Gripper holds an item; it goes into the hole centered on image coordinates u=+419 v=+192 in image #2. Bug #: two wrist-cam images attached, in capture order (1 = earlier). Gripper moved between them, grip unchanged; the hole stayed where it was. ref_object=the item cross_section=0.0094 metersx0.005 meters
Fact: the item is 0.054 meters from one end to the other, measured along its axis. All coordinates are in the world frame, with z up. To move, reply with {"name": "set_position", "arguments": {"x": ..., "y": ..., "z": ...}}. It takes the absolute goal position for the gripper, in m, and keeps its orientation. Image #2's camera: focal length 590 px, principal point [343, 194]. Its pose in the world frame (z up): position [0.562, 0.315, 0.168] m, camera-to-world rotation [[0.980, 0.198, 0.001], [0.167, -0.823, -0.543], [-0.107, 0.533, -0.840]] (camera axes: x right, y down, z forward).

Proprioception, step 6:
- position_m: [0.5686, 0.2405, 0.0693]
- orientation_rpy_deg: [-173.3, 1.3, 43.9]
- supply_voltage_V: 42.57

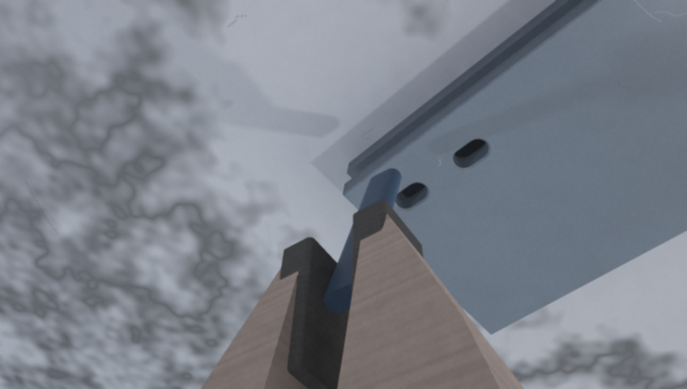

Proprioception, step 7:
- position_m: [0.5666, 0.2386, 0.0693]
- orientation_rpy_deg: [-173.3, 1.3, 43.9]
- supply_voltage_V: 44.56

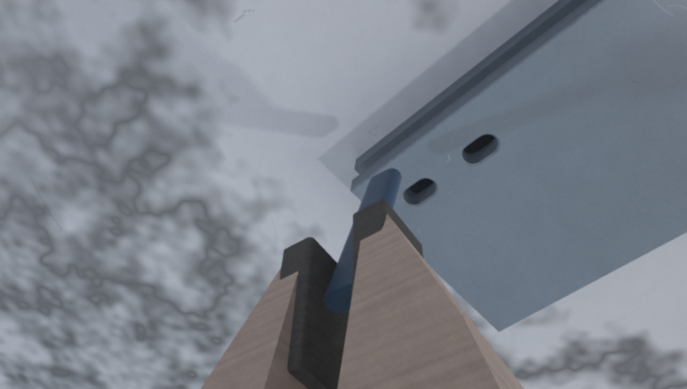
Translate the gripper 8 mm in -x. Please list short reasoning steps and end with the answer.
Now at [0.5666, 0.2386, 0.0693]
Move by [-0.0080, 0.0000, 0.0000]
x: 0.5666 - 0.0080 = 0.5586
y: 0.2386 + 0.0000 = 0.2386
z: 0.0693 + 0.0000 = 0.0693
So: {"name": "set_position", "arguments": {"x": 0.5586, "y": 0.2386, "z": 0.0693}}
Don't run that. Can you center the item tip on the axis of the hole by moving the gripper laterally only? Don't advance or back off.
{"name": "set_position", "arguments": {"x": 0.5782, "y": 0.2299, "z": 0.0693}}
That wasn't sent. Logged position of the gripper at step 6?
[0.5686, 0.2405, 0.0693]
